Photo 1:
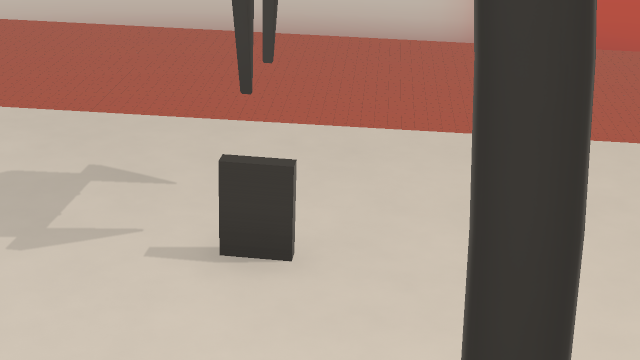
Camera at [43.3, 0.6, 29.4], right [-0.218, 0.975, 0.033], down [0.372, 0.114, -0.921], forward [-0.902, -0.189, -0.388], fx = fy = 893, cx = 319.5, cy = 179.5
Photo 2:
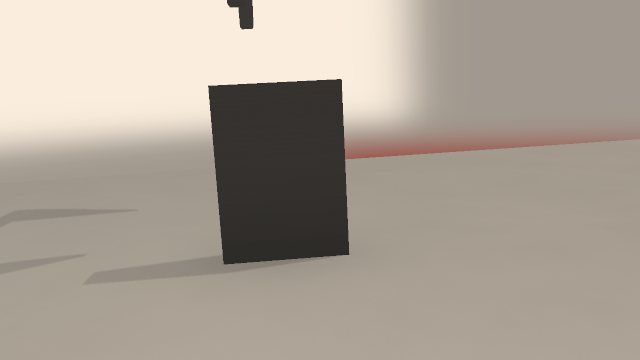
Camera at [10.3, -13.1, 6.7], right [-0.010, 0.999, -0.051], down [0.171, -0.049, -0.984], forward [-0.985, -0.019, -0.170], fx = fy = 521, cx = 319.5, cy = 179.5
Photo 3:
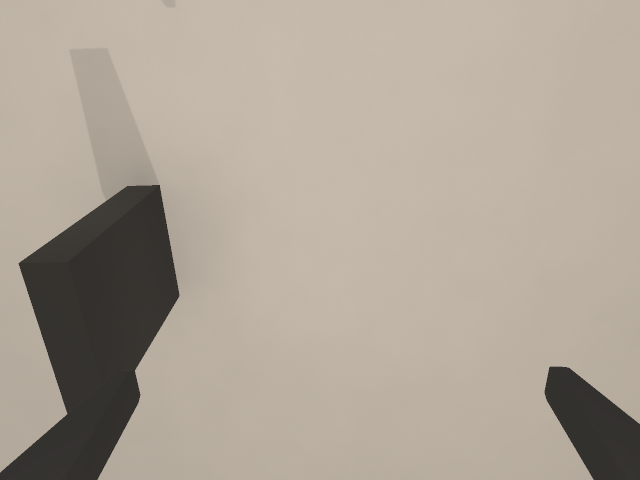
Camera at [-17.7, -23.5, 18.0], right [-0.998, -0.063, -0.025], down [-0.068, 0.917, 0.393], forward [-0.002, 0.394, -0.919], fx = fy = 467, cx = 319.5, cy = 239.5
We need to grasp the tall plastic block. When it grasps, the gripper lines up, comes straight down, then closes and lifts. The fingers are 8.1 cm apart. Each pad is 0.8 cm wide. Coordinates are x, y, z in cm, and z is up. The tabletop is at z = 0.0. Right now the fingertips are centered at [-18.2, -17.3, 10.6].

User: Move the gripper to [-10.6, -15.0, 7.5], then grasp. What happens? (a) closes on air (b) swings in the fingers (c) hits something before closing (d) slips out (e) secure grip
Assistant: a
